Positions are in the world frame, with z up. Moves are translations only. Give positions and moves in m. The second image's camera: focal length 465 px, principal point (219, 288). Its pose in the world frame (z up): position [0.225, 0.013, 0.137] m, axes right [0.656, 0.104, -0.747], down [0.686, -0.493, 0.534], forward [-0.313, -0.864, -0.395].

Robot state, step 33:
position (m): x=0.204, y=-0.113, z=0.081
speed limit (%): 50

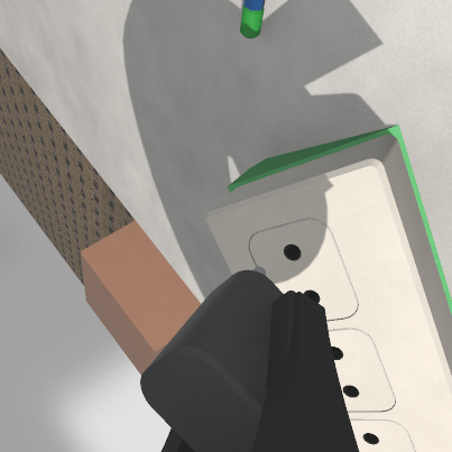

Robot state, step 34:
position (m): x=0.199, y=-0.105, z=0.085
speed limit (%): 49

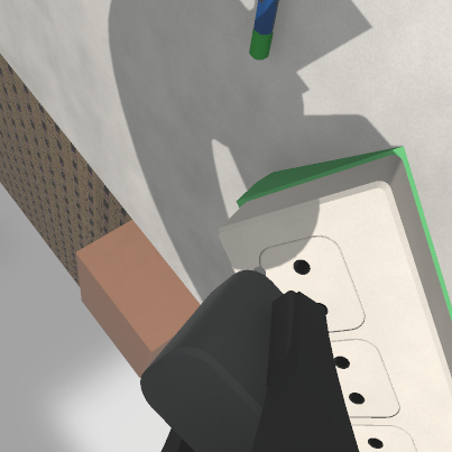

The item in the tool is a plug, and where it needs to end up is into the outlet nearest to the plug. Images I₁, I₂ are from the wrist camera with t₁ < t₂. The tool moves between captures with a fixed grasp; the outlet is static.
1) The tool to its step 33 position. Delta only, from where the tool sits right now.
x=0.005, y=-0.008, z=-0.004

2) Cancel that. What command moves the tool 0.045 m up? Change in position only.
x=0.000, y=0.000, z=0.045
